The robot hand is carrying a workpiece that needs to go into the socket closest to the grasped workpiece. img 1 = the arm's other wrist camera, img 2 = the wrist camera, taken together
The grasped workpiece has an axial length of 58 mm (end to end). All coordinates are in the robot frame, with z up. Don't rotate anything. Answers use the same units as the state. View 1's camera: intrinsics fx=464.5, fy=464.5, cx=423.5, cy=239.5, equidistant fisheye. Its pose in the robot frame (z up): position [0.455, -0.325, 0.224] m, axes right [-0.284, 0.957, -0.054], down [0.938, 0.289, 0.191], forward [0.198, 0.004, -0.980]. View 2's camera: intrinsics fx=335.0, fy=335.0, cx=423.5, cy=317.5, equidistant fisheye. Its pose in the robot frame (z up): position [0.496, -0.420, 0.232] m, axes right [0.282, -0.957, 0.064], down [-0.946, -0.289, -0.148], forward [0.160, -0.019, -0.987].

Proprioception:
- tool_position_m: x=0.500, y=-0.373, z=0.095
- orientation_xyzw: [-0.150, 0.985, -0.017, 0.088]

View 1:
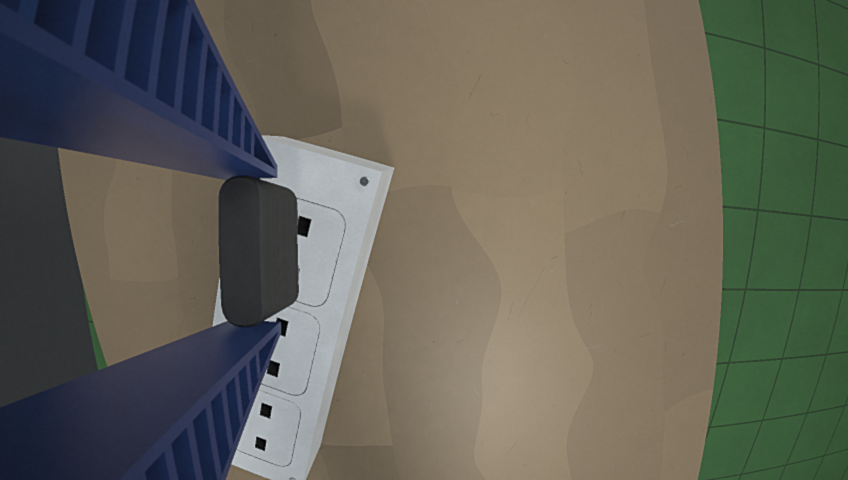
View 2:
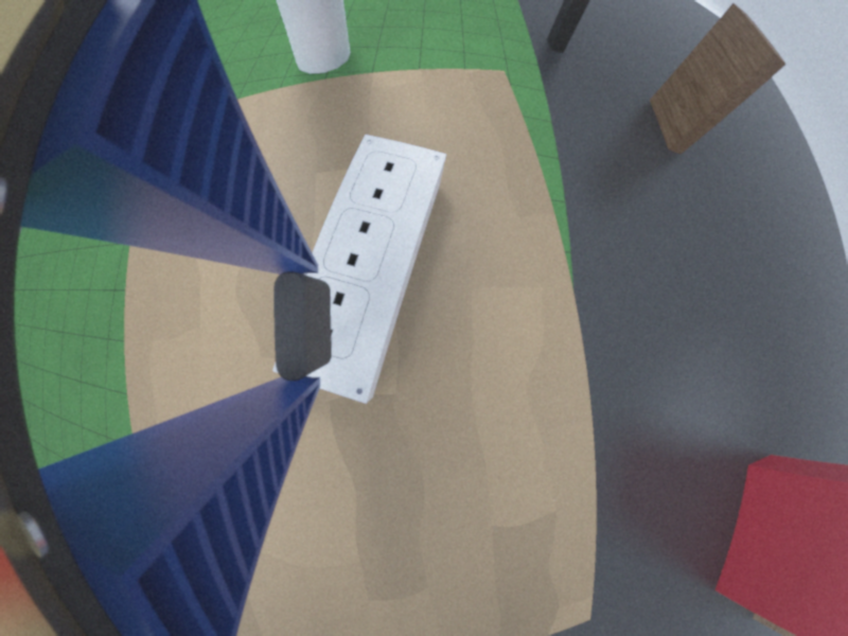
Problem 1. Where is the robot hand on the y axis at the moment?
-0.373
